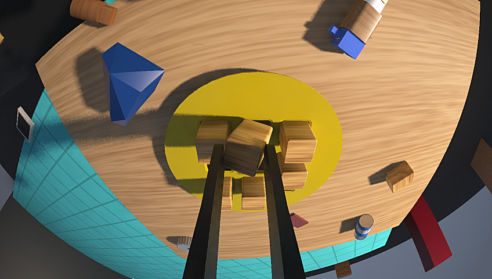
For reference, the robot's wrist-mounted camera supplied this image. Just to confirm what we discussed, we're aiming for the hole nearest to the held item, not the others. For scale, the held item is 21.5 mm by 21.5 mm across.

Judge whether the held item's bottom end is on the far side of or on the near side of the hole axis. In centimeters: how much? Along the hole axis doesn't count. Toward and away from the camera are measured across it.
0.3 cm to the near side
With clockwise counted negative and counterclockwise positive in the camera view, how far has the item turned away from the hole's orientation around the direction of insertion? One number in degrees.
-10°
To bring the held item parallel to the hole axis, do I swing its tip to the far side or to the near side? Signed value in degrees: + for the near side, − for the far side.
+13
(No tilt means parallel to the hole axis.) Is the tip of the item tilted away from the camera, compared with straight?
Yes
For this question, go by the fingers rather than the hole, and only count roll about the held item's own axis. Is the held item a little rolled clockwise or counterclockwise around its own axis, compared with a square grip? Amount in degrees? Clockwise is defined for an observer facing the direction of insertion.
12 degrees clockwise
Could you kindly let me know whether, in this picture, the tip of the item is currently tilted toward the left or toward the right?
The tip is tilted toward the right.
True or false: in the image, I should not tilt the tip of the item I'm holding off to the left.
False
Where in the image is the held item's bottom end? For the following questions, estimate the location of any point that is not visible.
(255, 135)
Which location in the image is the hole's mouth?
(255, 133)
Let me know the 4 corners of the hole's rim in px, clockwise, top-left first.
(240, 120), (271, 120), (268, 145), (240, 145)
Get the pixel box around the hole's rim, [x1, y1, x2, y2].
[240, 120, 271, 145]
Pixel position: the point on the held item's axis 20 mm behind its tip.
(247, 147)
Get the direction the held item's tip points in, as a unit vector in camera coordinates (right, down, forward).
[0.30, -0.42, 0.86]
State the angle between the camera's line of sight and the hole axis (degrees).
35
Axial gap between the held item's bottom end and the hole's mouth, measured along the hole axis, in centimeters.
0.7 cm
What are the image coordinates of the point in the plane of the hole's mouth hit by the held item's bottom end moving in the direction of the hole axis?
(255, 129)
